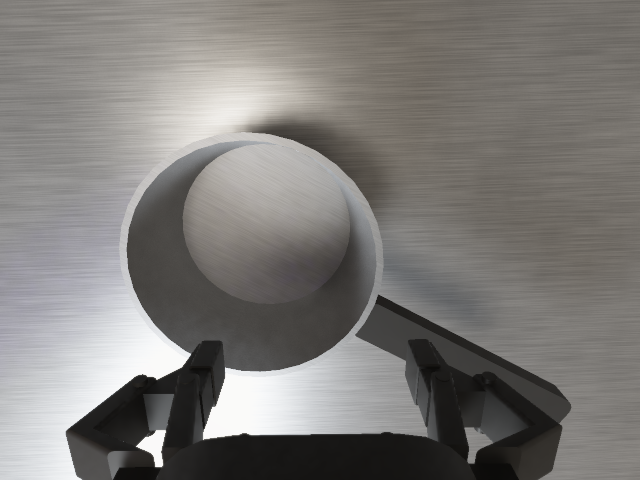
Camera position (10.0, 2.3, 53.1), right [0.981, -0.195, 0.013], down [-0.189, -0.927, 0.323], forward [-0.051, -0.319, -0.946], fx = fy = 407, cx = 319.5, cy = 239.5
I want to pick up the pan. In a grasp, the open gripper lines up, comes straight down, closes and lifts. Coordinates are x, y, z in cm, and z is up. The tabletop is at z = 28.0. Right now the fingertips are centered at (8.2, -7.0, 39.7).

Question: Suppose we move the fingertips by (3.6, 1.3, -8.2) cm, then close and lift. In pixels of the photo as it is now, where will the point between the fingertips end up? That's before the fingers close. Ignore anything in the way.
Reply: (373, 240)

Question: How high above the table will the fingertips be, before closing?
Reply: 3.5 cm

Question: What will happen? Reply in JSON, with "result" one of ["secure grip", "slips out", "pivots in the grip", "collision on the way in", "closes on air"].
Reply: {"result": "secure grip"}
